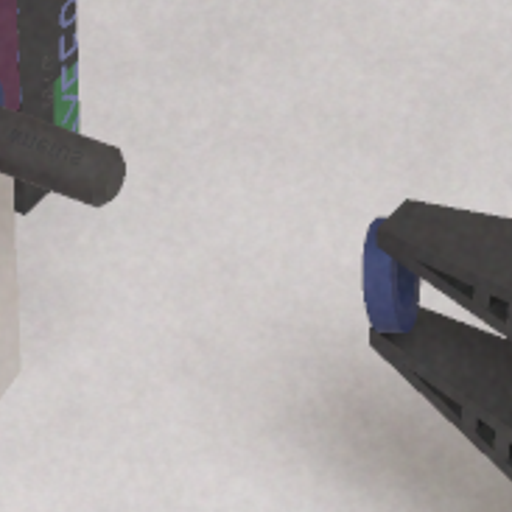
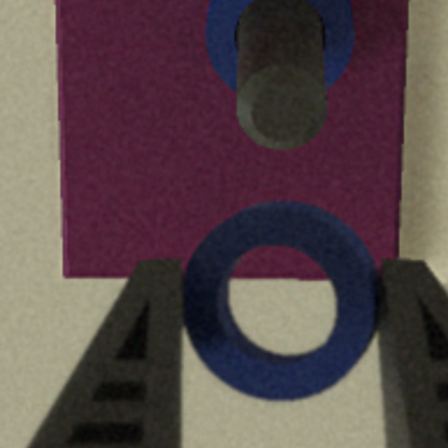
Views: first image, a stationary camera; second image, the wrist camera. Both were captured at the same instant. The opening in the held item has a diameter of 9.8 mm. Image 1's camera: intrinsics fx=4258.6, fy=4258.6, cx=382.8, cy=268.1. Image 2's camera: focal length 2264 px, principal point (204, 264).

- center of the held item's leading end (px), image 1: (377, 275)
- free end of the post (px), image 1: (116, 180)
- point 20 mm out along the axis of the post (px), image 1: (243, 226)
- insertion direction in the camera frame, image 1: [-0.90, -0.33, 0.28]
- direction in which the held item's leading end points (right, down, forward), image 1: [-0.97, 0.02, 0.26]
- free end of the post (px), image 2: (282, 113)
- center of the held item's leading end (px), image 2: (287, 295)
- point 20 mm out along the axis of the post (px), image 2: (284, 195)
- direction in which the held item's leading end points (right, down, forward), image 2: [0.25, -0.17, 0.95]
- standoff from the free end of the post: 40.7 mm
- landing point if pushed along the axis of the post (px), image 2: (282, 113)
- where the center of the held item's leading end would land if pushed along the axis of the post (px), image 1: (116, 180)

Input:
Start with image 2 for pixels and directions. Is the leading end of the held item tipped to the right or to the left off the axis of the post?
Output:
right

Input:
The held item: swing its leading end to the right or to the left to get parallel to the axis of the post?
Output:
left

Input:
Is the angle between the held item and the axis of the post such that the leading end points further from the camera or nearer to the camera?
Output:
further

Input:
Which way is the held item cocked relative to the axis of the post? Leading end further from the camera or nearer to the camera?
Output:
further
